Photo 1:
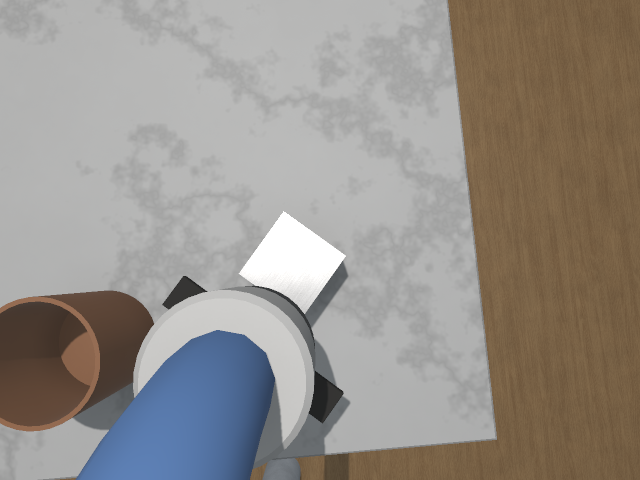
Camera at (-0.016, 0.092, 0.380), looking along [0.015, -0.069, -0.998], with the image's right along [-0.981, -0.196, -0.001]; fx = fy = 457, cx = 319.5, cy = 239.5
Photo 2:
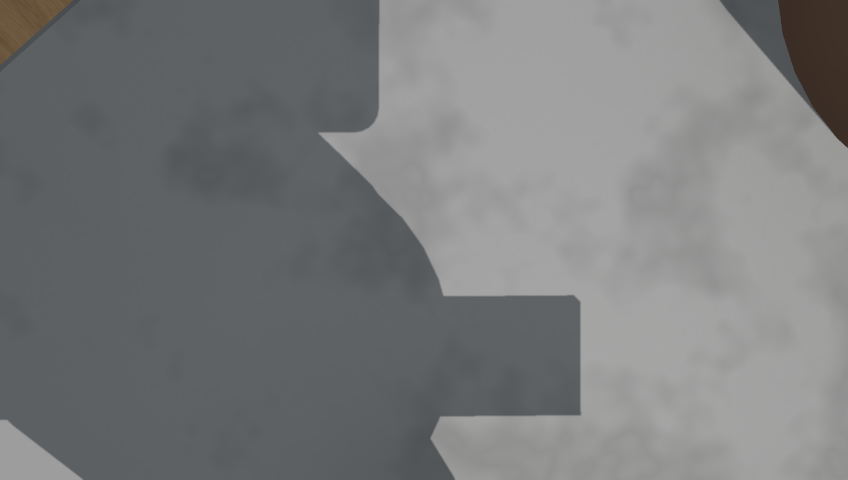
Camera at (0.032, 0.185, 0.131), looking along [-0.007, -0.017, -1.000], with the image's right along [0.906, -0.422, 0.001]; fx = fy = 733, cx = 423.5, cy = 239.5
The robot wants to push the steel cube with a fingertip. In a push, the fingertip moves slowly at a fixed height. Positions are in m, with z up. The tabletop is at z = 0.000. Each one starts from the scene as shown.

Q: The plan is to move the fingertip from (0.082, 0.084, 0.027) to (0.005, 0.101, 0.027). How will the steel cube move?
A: It slides, and turns counterclockwise by about 30° (seen from above).

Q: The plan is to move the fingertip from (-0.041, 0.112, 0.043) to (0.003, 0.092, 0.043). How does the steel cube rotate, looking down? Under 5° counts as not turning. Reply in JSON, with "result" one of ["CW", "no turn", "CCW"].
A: {"result": "no turn"}

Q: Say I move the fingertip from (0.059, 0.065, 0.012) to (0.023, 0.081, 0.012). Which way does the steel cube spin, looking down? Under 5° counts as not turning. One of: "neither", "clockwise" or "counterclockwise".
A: neither

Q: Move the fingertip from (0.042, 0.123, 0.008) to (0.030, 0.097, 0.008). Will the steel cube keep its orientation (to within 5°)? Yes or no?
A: No

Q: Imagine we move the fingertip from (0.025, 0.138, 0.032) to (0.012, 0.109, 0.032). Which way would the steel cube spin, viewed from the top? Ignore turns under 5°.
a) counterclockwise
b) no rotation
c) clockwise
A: b

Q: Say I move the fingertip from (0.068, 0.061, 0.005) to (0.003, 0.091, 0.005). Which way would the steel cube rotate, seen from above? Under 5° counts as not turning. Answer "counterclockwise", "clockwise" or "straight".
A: straight

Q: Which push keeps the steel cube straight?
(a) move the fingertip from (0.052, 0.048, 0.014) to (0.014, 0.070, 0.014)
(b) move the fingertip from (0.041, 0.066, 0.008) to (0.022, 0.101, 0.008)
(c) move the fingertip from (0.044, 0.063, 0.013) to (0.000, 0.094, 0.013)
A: (c)
